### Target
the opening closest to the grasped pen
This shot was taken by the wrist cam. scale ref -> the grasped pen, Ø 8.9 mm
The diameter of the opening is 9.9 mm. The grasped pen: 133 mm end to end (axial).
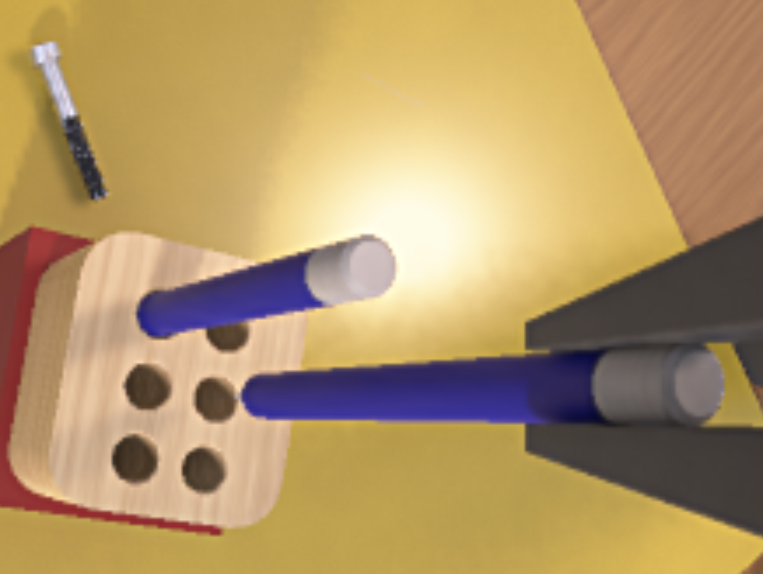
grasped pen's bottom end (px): [237, 396]
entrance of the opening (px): [216, 398]
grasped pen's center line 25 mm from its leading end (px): [287, 395]
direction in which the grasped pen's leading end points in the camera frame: [-0.45, 0.02, 0.89]
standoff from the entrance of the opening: 10 mm
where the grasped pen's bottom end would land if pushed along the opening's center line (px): [219, 397]
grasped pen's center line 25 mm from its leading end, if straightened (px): [287, 395]

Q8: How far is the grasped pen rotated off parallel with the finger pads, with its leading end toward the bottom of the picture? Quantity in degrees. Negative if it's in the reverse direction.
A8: 0

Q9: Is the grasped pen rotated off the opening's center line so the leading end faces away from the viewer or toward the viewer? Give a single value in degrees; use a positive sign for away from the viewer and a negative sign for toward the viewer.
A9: 0
